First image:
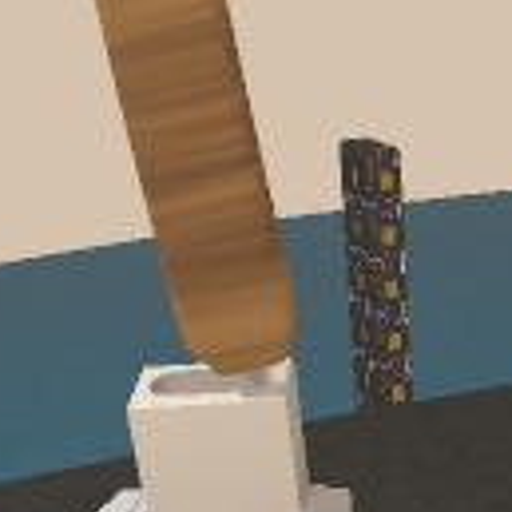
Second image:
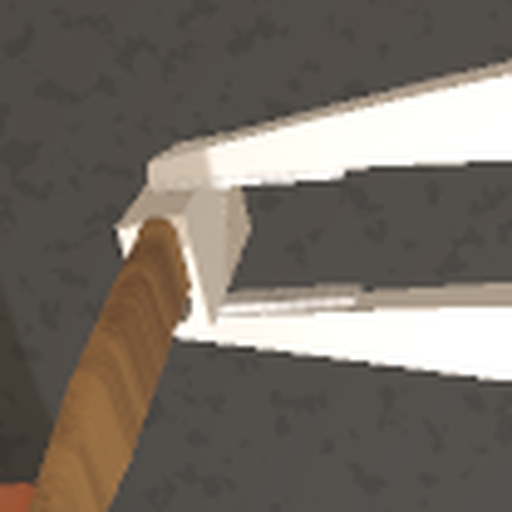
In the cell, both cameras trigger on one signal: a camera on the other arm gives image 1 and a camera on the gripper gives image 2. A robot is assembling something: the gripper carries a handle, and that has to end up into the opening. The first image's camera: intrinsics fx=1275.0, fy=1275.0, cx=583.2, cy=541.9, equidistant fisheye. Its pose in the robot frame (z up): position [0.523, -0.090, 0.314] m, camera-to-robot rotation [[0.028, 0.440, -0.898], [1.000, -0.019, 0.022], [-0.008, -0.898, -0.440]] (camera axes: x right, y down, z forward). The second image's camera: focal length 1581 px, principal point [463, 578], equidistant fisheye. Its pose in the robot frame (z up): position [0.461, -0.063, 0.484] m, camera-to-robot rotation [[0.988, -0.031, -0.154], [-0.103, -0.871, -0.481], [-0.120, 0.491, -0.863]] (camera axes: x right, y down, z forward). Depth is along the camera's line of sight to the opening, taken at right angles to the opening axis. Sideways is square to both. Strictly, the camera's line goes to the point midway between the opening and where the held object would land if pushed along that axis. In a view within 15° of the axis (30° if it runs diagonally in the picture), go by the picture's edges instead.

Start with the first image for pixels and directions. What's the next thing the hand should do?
Swing the handle's rear end 7 degrees to the right and 5 degrees nearer to the camera, pivoting on its leading end. Shift the handle 5 mm to the left and 4 mm further from the camera. Then slide it straight in.
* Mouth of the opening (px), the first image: [211, 380]
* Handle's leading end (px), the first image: [251, 365]
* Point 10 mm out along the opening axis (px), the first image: [200, 303]
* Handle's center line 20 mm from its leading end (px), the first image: [208, 201]
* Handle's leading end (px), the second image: [170, 246]
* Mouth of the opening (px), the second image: [164, 279]
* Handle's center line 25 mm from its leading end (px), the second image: [139, 324]
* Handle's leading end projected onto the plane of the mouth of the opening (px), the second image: [173, 241]
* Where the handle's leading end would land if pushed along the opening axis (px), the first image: [254, 388]
